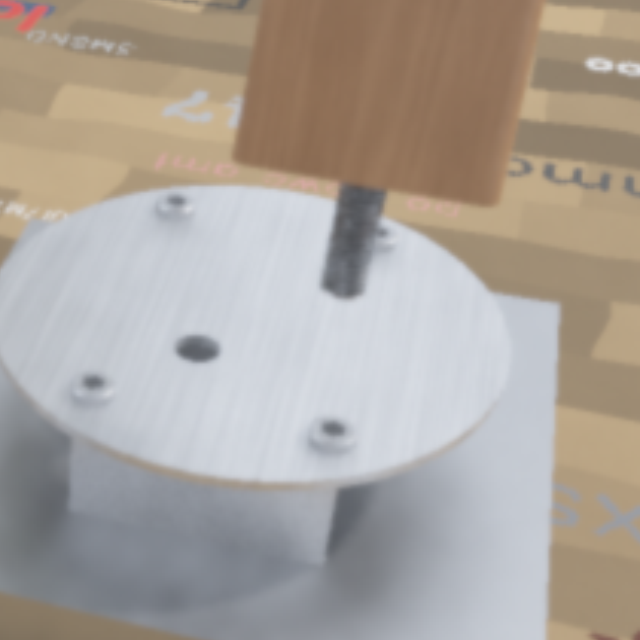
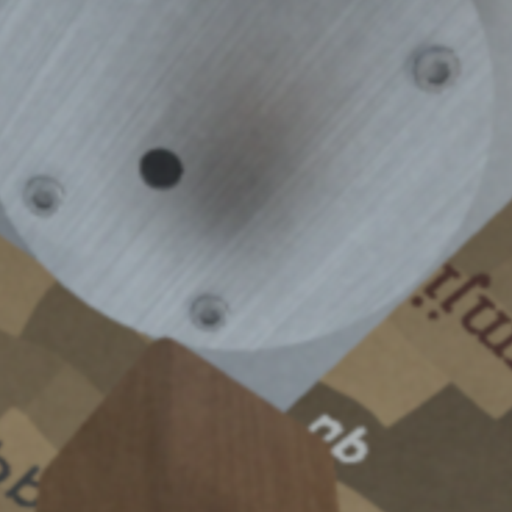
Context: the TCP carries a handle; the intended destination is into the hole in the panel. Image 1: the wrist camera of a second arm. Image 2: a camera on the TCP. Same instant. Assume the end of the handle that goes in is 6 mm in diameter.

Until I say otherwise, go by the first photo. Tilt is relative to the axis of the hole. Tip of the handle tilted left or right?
Left

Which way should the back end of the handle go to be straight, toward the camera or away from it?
Toward the camera, by 6.4°.

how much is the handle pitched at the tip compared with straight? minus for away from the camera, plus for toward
+6.4°

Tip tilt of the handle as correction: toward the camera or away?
As correction, the tip should be tilted 6.4° away from the camera.

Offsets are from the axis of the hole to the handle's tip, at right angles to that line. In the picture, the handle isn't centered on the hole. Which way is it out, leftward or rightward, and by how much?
Rightward, 18.2 mm

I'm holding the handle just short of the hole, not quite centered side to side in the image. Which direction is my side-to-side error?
Rightward.

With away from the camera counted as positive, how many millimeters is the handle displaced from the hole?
-18.3 mm

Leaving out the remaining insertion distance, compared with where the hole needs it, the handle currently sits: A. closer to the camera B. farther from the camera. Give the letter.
A
